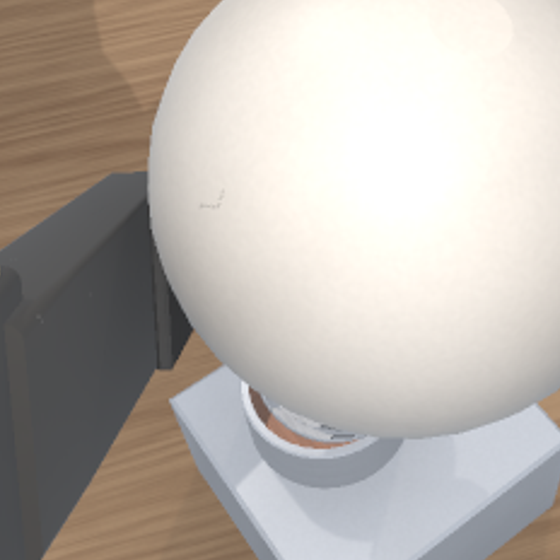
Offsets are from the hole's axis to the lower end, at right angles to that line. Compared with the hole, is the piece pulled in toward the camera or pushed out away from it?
Pulled in
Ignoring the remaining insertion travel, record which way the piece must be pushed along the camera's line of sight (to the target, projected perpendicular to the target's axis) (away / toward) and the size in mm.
Away, 5.8 mm
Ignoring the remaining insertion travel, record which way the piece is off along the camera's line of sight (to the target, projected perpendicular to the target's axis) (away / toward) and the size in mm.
Toward, 5.8 mm
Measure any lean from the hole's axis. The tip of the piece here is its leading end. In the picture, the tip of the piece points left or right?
left
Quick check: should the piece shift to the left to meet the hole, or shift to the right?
It should shift to the left.
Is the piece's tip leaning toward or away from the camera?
It's leaning away from the camera.
